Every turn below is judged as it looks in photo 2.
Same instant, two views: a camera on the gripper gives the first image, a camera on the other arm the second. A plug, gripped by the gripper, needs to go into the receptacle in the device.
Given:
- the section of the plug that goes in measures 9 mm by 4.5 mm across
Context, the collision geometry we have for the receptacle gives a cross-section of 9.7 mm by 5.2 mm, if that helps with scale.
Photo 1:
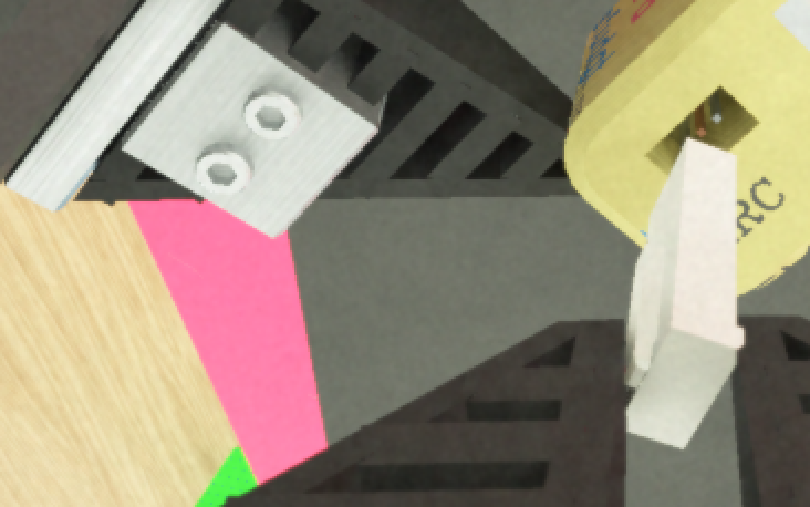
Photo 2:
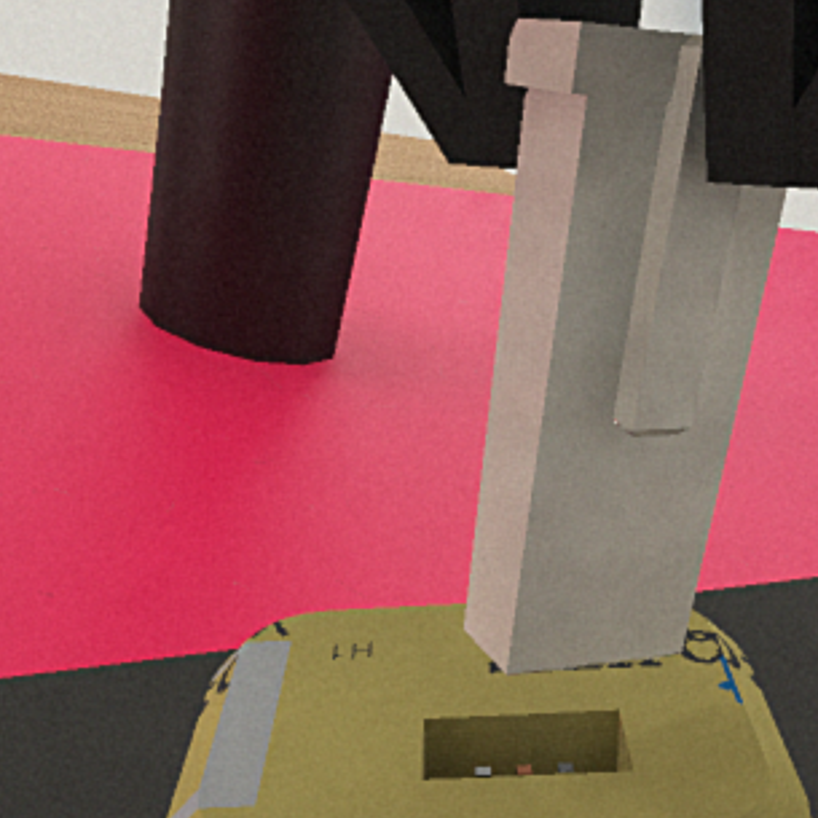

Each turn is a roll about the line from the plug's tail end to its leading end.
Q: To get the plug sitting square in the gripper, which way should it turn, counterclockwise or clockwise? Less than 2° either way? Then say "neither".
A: counterclockwise
